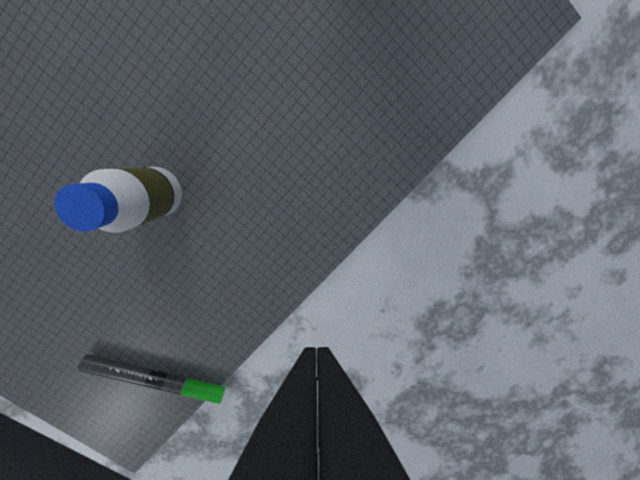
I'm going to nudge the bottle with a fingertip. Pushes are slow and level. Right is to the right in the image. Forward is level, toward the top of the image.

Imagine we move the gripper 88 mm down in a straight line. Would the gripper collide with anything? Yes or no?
No
